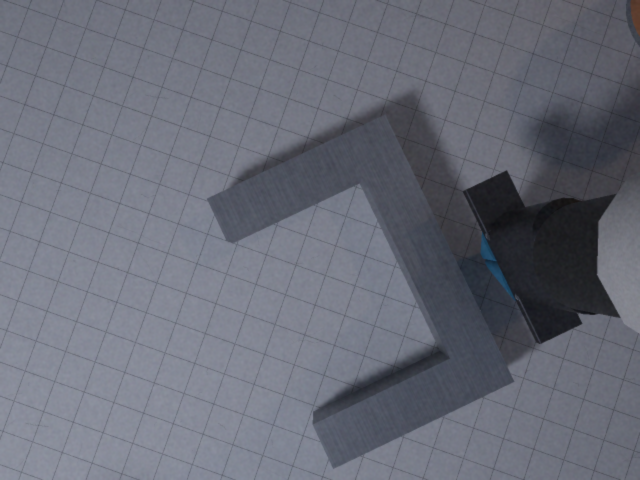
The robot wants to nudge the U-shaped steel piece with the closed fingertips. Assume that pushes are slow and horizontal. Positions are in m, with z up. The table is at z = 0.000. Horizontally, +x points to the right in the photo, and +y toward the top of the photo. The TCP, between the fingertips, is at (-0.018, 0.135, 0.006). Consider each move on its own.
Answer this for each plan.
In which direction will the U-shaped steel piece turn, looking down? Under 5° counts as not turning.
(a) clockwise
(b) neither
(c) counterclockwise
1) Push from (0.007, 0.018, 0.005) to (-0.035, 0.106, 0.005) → c
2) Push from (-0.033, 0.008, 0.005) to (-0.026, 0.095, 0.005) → c
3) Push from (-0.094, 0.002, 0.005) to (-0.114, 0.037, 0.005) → a
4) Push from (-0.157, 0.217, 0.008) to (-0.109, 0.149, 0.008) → b
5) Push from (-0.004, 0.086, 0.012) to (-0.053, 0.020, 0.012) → a
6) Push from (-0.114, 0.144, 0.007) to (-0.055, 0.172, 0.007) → a
